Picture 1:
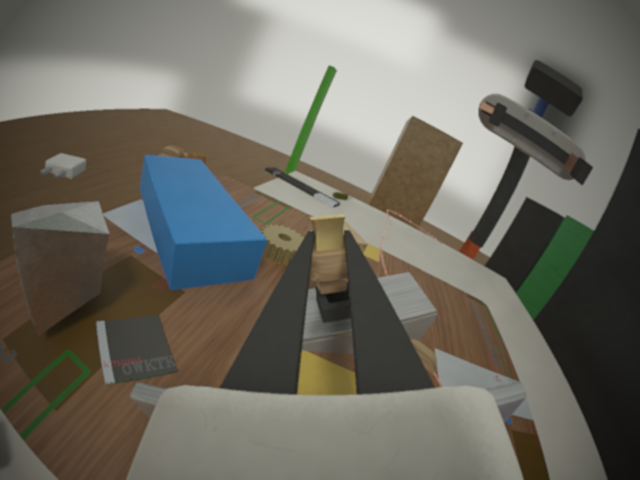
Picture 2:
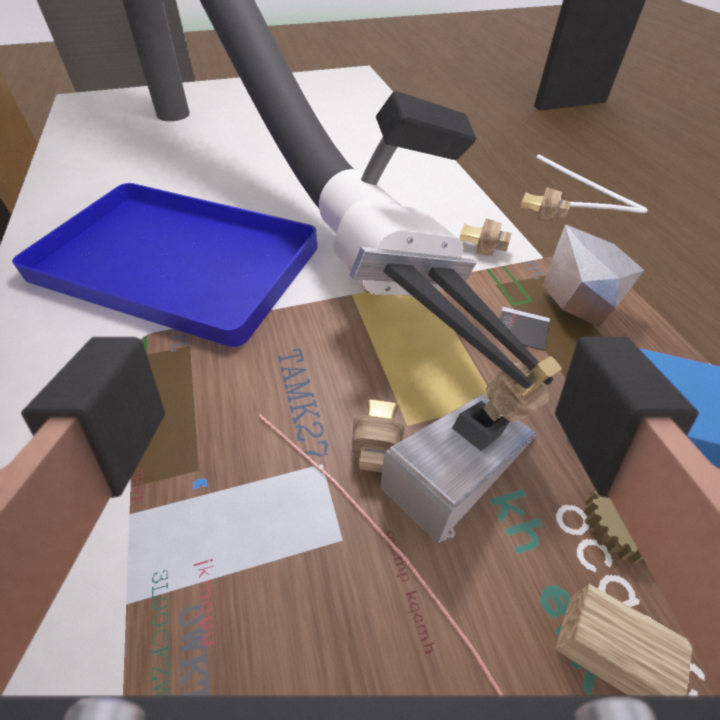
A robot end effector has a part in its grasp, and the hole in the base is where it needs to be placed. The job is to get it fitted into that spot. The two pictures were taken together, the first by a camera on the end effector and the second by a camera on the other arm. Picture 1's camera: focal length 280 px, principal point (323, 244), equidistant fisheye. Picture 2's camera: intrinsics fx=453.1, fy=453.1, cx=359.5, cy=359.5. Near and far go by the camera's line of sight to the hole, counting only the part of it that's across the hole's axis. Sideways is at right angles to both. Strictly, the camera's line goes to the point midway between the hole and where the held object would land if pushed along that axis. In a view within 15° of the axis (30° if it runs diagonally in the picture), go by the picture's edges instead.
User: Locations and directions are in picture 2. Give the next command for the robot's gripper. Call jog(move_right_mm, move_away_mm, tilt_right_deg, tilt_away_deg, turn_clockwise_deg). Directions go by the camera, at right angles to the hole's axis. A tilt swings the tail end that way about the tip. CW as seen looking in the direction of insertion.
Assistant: jog(-2.2, -4.8, -17, 5, -1)
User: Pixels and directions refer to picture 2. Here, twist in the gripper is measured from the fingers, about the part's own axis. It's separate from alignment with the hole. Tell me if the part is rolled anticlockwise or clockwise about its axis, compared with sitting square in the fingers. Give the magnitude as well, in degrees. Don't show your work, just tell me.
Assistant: Anticlockwise, 12.7°
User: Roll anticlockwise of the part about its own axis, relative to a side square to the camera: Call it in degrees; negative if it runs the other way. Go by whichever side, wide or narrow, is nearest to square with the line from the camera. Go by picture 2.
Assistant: -3.0
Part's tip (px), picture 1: (332, 289)
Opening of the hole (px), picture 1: (340, 294)
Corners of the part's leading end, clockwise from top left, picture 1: (318, 287), (342, 284), (346, 290), (321, 294)
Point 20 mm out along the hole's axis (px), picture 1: (341, 269)
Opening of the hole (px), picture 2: (485, 417)
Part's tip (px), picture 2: (494, 410)
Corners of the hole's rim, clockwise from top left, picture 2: (471, 415), (484, 407), (499, 418), (486, 427)
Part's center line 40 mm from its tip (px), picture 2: (542, 372)
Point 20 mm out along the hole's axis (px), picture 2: (500, 391)
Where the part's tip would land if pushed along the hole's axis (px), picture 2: (490, 415)
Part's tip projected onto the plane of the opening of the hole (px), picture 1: (331, 294)
